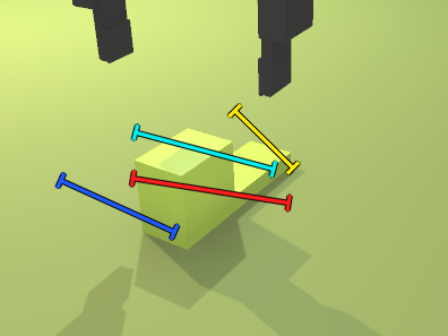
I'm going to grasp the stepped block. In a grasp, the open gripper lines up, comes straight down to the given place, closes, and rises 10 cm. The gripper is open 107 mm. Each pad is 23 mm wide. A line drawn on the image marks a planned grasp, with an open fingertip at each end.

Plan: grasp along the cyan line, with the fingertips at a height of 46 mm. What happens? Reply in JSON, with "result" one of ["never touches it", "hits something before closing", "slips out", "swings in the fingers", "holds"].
{"result": "holds"}
